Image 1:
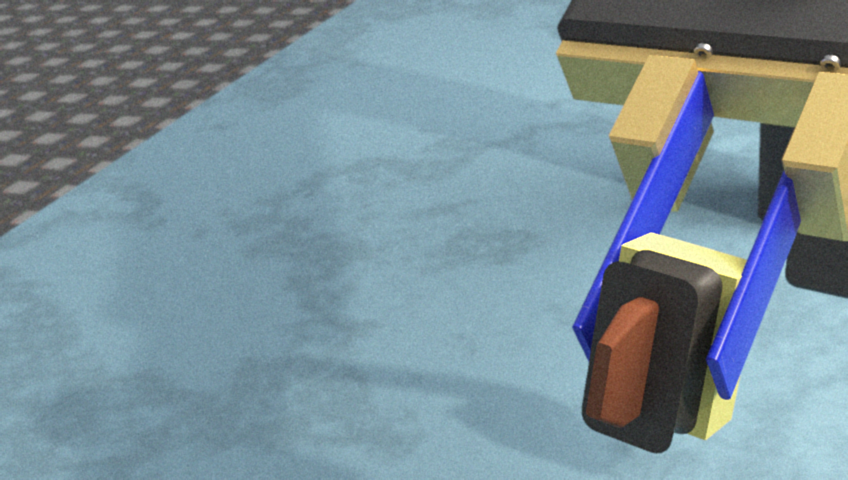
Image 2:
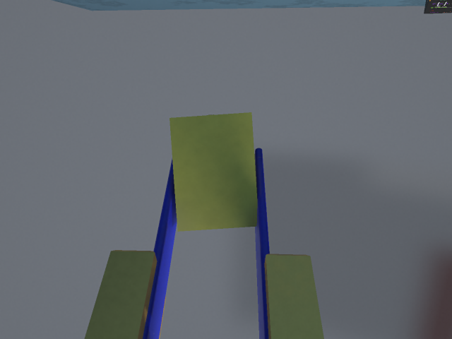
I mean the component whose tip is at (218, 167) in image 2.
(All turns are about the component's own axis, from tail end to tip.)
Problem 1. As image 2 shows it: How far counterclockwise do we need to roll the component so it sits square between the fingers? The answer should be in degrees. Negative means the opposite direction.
-5
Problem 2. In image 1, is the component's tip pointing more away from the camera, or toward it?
toward
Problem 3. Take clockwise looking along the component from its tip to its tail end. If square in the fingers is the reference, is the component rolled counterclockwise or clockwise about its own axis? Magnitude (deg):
5° clockwise
